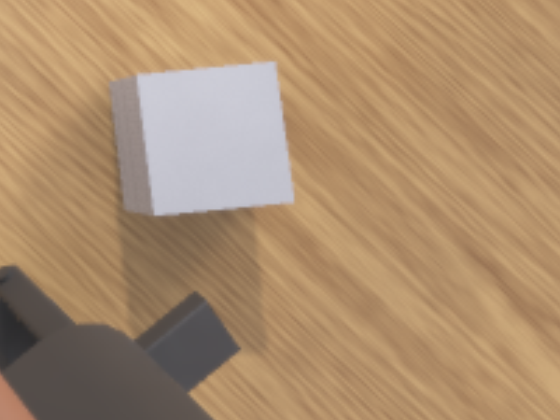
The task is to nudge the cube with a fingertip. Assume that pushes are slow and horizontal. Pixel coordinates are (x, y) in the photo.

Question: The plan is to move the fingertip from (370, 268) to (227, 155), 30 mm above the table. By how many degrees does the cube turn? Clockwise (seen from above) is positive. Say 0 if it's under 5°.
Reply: 0
